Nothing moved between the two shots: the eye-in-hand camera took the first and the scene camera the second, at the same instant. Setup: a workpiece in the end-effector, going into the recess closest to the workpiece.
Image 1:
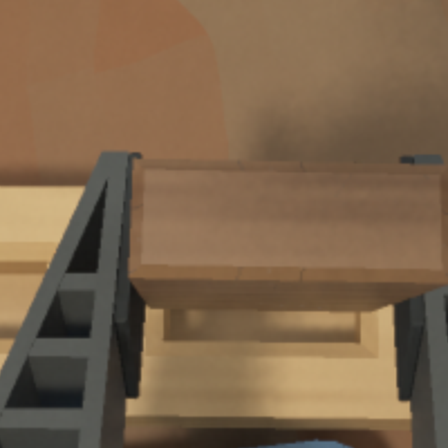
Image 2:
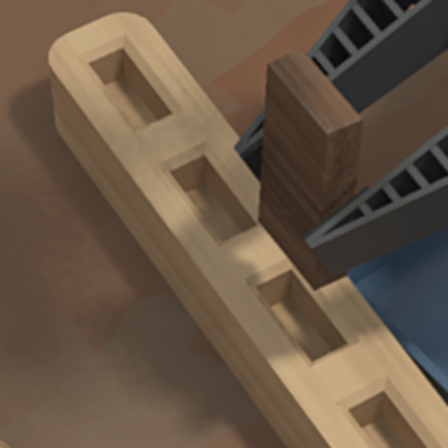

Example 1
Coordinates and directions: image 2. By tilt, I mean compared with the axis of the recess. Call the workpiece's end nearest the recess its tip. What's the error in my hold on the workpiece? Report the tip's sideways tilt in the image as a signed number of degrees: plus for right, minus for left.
-3°
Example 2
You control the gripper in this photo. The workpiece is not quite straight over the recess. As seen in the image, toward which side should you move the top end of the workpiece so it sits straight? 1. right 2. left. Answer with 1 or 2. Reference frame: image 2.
2
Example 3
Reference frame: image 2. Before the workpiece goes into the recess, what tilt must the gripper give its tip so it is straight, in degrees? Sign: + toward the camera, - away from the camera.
-5°
